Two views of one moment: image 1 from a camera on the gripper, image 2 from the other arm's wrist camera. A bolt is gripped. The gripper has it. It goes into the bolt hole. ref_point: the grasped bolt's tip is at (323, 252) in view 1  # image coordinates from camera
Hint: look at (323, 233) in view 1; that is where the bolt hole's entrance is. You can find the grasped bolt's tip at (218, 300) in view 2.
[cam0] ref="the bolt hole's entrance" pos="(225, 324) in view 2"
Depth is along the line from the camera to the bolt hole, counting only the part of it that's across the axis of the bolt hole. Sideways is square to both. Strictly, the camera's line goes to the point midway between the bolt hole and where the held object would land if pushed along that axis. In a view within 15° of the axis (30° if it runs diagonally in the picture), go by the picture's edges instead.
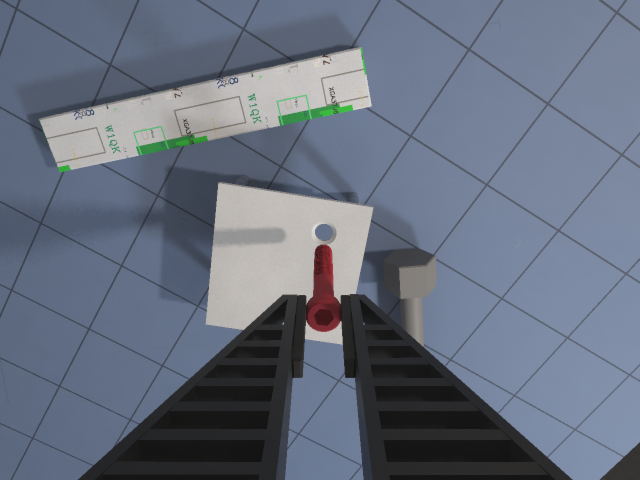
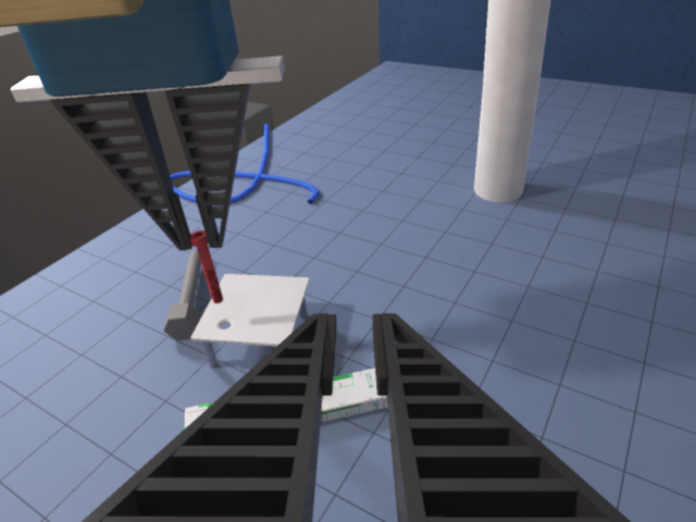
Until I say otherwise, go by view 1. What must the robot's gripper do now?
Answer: It's lined up and straight, so slide it straight in.
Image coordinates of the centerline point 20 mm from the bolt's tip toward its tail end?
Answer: (323, 277)
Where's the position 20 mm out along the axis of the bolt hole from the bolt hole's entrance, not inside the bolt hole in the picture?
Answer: (323, 254)
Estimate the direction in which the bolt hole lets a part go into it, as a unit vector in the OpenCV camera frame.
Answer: [0.02, -0.36, 0.93]
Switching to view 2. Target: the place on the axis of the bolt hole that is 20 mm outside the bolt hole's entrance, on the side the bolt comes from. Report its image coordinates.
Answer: (217, 297)
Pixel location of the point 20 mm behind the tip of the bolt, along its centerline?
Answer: (209, 272)
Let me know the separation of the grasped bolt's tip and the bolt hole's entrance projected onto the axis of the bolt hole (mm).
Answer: 18.1
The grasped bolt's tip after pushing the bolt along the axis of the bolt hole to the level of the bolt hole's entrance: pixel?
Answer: (225, 324)
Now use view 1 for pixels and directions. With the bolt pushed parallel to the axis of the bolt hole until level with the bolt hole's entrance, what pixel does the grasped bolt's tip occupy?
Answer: (323, 233)
